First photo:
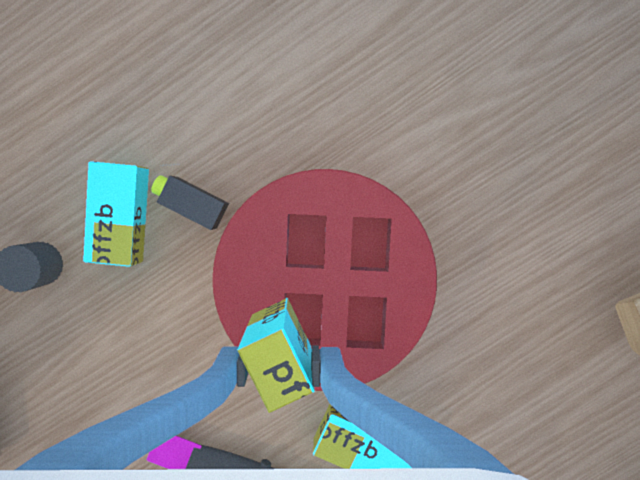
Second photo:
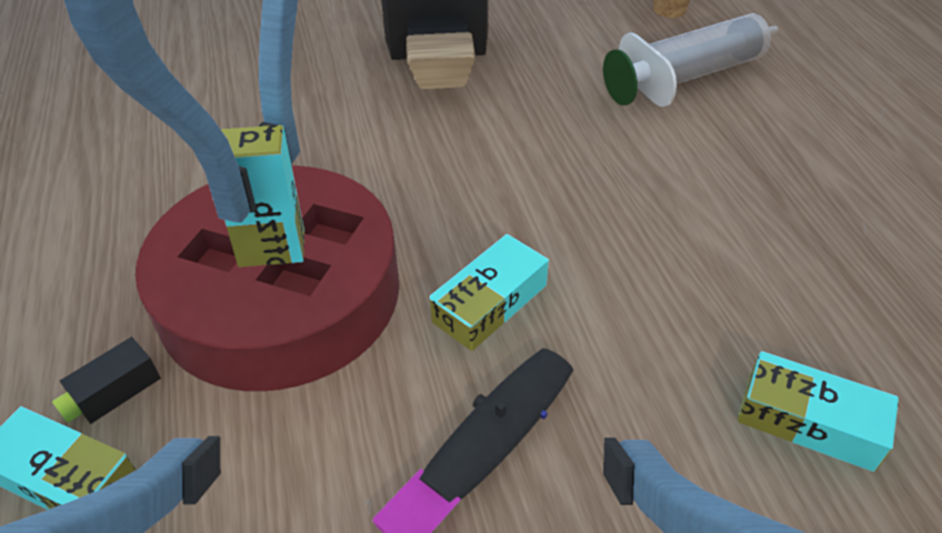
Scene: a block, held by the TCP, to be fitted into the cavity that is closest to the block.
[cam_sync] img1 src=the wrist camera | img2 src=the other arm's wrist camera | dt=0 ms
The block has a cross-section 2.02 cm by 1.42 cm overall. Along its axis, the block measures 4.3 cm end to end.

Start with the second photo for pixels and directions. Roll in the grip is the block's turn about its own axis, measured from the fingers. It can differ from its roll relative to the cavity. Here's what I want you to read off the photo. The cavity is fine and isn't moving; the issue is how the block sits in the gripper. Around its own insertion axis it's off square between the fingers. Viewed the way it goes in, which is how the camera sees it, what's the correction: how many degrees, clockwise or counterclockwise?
26 degrees clockwise
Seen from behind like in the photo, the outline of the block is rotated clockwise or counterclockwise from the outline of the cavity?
counterclockwise
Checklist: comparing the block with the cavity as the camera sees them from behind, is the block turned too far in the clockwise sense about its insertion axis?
No
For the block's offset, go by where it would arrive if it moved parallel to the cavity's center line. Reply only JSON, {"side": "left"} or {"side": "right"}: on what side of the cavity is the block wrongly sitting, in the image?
{"side": "left"}
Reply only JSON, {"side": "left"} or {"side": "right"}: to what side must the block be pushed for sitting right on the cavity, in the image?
{"side": "right"}
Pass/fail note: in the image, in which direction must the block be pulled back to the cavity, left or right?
Right
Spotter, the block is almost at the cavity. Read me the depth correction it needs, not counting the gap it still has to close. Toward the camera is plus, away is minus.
-5.1 mm
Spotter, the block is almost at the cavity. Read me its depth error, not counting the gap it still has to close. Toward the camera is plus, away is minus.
+5.1 mm
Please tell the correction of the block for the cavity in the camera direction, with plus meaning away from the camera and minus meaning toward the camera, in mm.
+5.1 mm
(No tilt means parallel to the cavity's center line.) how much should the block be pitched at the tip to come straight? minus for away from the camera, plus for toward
-2°
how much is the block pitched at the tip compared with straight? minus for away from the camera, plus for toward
+2°
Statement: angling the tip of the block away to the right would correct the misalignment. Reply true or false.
true
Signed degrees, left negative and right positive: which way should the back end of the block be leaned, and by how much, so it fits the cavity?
-2°
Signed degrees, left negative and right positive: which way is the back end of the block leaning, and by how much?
+2°
